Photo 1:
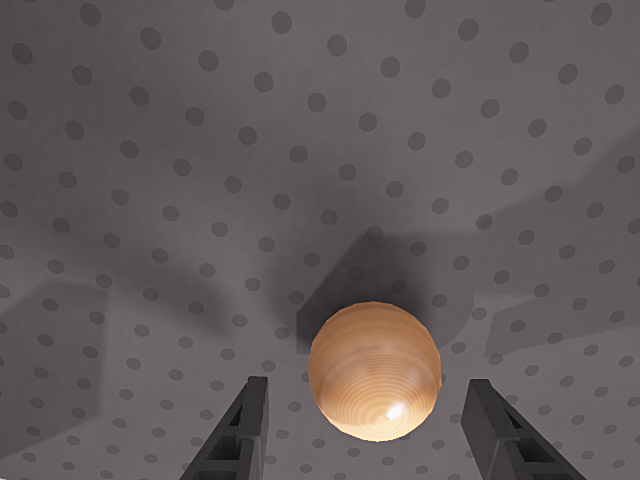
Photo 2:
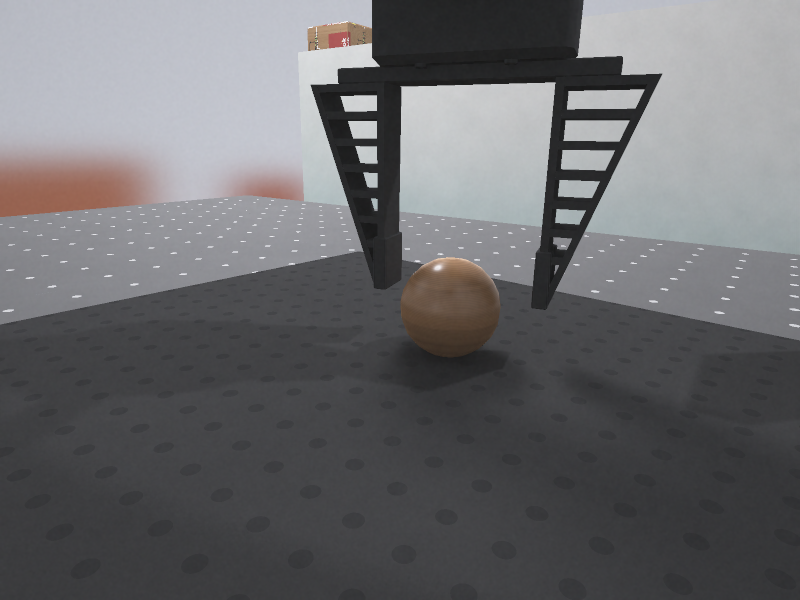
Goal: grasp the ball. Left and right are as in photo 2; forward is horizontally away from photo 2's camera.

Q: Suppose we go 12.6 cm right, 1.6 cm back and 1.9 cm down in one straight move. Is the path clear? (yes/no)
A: no
